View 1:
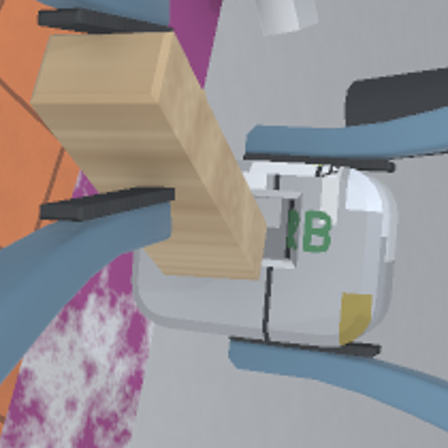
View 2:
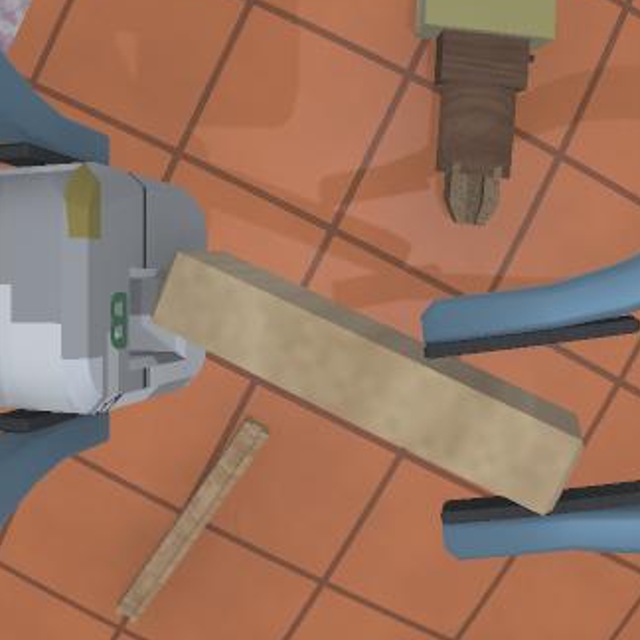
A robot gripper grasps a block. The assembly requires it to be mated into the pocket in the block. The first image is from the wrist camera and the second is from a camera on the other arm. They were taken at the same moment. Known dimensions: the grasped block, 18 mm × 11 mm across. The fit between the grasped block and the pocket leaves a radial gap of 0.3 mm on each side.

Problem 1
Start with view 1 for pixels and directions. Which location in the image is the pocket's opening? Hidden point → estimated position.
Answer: [244, 226]
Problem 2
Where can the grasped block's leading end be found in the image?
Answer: [216, 251]
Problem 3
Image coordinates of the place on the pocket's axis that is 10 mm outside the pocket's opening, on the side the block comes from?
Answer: [227, 225]
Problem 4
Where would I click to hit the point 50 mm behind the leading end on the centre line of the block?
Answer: [128, 111]
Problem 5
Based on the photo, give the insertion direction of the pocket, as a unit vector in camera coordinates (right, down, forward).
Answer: [0.31, 0.11, 0.95]
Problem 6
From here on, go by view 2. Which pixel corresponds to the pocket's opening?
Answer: [160, 317]
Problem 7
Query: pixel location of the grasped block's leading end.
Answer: [184, 282]
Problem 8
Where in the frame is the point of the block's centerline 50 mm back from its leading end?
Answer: [490, 428]
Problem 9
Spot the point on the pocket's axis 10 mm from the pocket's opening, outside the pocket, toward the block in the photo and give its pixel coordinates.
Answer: [224, 318]
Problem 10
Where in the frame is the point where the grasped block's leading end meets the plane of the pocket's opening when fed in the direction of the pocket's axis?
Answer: [170, 282]
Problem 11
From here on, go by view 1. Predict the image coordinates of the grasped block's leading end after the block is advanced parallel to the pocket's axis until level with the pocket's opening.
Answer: [220, 251]
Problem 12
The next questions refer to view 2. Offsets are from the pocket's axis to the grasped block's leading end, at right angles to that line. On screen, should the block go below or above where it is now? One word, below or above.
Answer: below
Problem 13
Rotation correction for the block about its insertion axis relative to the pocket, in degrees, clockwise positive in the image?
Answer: +3
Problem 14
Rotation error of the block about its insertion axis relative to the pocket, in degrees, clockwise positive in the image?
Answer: -3
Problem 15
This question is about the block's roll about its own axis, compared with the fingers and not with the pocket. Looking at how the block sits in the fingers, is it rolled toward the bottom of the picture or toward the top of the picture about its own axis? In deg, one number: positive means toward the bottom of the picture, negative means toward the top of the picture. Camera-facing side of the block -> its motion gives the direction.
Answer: -1
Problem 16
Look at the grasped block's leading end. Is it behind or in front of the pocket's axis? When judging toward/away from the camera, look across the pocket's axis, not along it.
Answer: Behind
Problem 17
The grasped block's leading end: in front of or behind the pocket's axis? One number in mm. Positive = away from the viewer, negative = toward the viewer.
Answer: 4.1
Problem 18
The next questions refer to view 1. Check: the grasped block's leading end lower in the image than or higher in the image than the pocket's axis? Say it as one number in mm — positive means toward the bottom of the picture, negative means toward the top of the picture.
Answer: 4.8
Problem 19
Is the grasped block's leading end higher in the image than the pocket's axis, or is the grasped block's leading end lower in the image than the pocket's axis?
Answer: Lower
